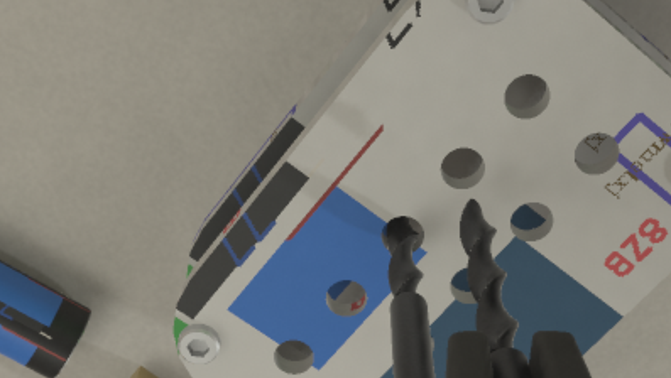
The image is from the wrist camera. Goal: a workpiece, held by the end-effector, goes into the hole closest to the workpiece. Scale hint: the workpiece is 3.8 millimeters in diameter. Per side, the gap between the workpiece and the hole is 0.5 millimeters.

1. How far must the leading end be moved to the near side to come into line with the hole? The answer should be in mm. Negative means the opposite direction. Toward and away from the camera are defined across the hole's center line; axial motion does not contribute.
2.5
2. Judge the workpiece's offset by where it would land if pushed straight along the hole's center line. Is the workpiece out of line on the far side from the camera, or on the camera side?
On the far side from the camera, 2.5 mm.
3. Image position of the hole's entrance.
[462, 168]
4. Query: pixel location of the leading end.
[474, 214]
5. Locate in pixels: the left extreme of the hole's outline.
[441, 173]
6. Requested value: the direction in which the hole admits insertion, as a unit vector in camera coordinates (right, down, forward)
[0.00, -0.55, 0.84]
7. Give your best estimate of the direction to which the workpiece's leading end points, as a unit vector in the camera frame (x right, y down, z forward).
[0.00, -0.55, 0.84]
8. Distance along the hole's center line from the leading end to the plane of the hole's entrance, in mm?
6.6 mm
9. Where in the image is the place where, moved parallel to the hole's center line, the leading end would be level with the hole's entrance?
[469, 189]
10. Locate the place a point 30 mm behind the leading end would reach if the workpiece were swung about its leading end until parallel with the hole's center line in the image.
[505, 366]
